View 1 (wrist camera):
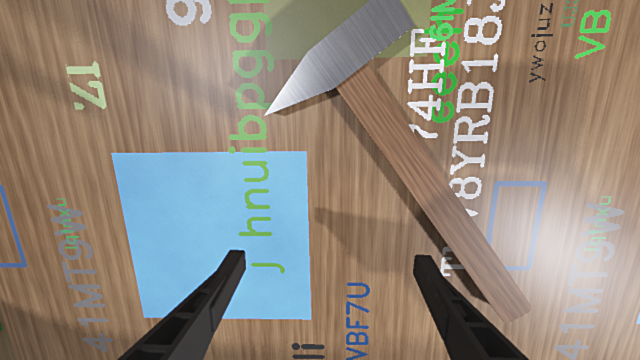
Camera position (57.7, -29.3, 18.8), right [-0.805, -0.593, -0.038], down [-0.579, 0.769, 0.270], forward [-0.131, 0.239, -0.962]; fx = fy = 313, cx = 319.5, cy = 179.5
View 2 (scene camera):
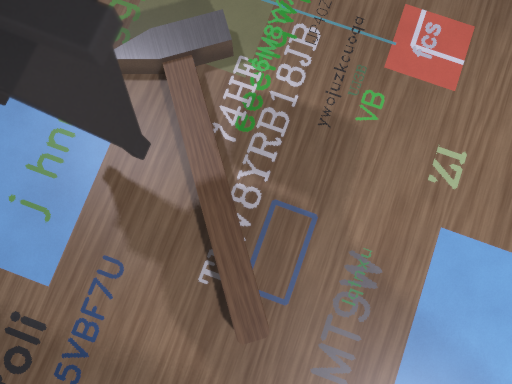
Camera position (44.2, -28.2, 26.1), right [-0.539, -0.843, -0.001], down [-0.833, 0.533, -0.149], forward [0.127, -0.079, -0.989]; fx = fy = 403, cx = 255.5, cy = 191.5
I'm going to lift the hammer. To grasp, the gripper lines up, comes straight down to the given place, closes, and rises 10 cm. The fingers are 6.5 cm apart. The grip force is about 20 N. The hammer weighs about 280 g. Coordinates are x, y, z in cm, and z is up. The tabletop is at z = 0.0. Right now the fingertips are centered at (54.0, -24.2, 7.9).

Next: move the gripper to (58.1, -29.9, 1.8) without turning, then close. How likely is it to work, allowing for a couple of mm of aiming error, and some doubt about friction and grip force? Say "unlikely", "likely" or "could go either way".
could go either way

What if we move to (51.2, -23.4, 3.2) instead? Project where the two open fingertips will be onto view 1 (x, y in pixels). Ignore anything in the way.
(303, 253) and (422, 256)

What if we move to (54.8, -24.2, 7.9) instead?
(229, 248) and (397, 253)

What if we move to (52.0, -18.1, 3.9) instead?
(236, 319) and (351, 323)

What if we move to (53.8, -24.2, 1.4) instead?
(277, 205) and (388, 207)

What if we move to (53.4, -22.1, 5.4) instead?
(246, 270) and (380, 274)

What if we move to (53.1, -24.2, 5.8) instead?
(274, 246) and (416, 250)

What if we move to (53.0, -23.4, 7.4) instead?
(260, 280) and (416, 285)

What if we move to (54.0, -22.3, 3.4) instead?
(249, 241) and (369, 244)
